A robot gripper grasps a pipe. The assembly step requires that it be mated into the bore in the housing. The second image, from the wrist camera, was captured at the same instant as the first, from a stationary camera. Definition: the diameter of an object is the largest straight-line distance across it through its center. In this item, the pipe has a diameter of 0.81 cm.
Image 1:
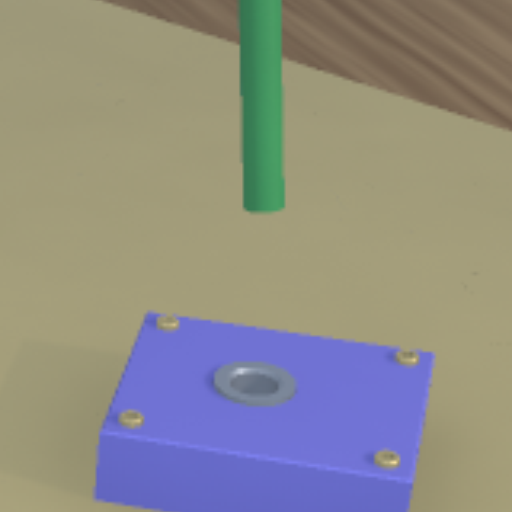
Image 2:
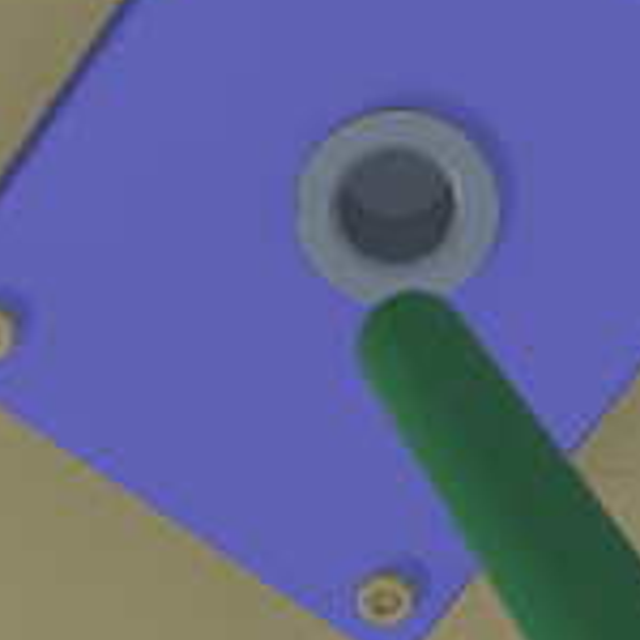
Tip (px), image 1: (263,206)
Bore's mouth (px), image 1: (255,381)
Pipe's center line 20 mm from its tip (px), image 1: (261,111)
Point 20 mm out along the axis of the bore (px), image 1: (264,298)
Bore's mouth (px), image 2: (396,210)
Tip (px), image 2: (411,345)
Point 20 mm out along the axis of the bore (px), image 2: (399,283)
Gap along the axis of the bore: 41.0 mm
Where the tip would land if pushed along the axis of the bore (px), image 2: (404,185)
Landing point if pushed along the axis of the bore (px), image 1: (244,381)
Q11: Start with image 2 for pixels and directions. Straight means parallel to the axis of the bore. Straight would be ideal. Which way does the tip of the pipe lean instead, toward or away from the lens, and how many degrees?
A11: Away from the lens, 1.8°
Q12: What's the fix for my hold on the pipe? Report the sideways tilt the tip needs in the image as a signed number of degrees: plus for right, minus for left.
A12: 10.3°
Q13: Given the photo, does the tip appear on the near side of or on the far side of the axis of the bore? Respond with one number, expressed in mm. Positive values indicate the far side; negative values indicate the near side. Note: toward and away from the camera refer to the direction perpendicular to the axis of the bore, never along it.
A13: -2.2
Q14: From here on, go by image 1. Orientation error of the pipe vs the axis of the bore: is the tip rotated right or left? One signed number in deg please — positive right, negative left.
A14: 7.1
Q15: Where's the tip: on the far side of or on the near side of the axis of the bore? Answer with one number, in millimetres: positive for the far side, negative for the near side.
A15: -0.6
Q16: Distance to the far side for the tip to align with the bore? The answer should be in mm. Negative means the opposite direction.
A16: 0.6
